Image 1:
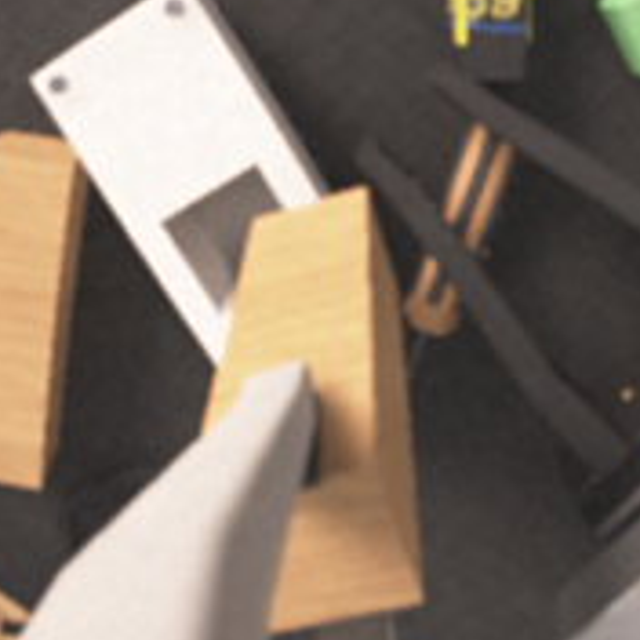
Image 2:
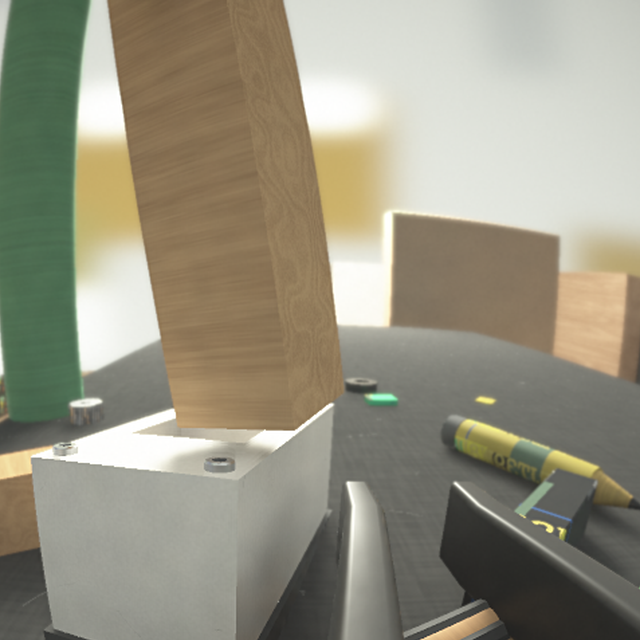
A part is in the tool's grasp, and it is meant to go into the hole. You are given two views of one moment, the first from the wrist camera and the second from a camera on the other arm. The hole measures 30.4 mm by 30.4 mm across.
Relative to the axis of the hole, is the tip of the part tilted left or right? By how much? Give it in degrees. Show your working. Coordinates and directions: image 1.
Tip at (327, 253)
50 mm back along its center line: (321, 356)
If it were straight, that would be at (327, 310)
The difference has a component of 6.0 px left
At about 4.99 px/mm, that's 6.0 / 4.99 = 1.2 mm
Its back end leans asin(1.2 / 50) = 1° that way, so its tip points right
Answer: Right, 1°
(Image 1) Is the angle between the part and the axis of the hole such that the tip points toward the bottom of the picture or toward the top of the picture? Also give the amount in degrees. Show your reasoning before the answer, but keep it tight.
Tip at (327, 253)
50 mm back along its center line: (321, 356)
If it were straight, that would be at (327, 310)
The difference has a component of 47.6 px toward the bottom of the picture
At about 4.74 px/mm, that's 47.6 / 4.74 = 10.0 mm
Its back end leans asin(10.0 / 50) = 12° that way, so its tip points toward the top of the picture
Answer: Up, 12°
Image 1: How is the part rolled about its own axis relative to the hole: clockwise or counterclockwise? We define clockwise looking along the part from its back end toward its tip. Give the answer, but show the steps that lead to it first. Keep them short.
Across its tip, its midline runs from (274, 268) to (381, 238)
Matched to the hole, that would run from (279, 278) to (376, 228)
So it's rolled about 13° clockwise
Answer: Clockwise
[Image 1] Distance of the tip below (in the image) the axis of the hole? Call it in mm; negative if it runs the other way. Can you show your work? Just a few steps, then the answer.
Tip at (327, 253), hole at (237, 240)
Gap along the axis ≈ 8.0 mm
Pushed straight in, it lands at (327, 246)
Its miss has a component of 6.2 px toward the bottom of the picture
Scale that way ≈ 3.74 px/mm
Offset = 6.2 / 3.74 = 1.7 mm
Answer: 1.7
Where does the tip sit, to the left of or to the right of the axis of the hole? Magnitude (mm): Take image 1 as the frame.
Right, 23.3 mm
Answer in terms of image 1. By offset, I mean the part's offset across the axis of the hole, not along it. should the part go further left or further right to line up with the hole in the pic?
further left
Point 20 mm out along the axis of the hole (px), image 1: (229, 258)
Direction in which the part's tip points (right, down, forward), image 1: [0.03, -0.56, 0.83]
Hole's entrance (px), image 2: (208, 427)
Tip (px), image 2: (264, 408)
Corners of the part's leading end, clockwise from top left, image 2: (177, 427), (242, 392), (344, 392), (294, 431)
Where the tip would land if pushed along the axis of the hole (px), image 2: (263, 443)
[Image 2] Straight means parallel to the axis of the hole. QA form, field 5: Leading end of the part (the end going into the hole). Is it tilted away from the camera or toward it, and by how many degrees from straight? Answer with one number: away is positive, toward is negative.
6°
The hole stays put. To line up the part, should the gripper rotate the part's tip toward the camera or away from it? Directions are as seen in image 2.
Rotate the tip 6° toward the camera.
